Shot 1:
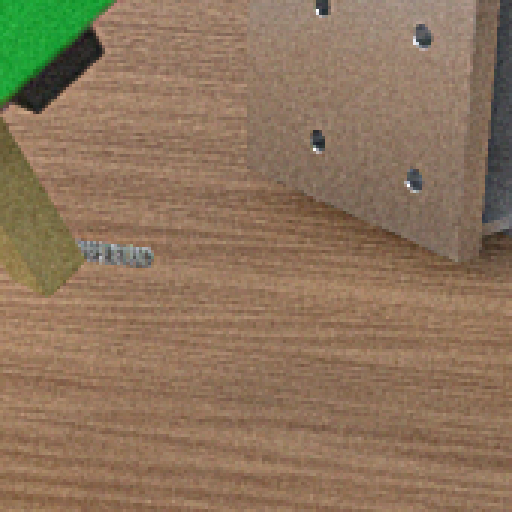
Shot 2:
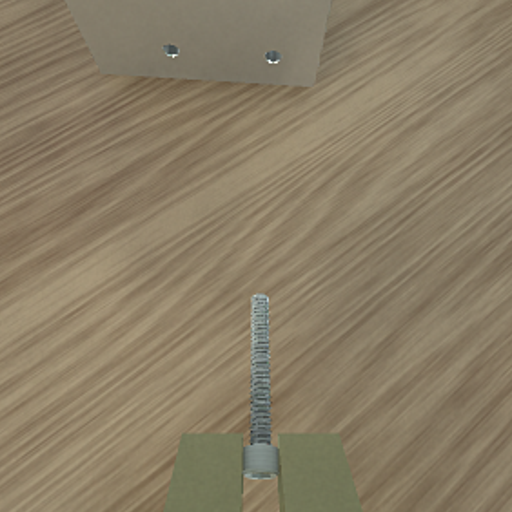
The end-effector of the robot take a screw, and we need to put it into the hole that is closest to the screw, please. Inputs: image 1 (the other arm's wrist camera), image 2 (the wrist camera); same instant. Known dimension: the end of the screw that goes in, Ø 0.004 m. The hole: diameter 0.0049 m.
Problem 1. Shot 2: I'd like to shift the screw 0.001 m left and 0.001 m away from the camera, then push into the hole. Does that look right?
No. Tilt the screw's back end 4 deg left and 21 deg away from the camera, pivoting on its tip. Then make that move, and push it straight in.
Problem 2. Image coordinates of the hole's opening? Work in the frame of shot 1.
(413, 180)
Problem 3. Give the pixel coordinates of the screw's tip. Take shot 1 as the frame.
(147, 258)
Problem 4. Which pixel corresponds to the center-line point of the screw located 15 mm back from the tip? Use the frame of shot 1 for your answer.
(85, 251)
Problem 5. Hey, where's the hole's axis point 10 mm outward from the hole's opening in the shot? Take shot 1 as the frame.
(378, 190)
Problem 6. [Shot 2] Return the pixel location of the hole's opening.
(273, 56)
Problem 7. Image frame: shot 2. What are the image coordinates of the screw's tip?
(260, 298)
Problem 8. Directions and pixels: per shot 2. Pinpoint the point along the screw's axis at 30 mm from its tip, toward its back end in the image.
(260, 463)
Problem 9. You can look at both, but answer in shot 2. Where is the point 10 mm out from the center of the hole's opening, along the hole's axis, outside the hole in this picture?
(271, 83)
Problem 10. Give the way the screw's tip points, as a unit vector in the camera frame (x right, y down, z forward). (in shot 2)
[0.01, -0.65, 0.76]
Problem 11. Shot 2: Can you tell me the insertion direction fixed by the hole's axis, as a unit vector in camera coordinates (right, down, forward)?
[0.08, -0.88, 0.47]
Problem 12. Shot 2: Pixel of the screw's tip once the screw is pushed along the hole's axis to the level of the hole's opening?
(276, 55)
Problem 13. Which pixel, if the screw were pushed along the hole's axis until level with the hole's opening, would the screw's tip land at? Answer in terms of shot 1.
(416, 178)
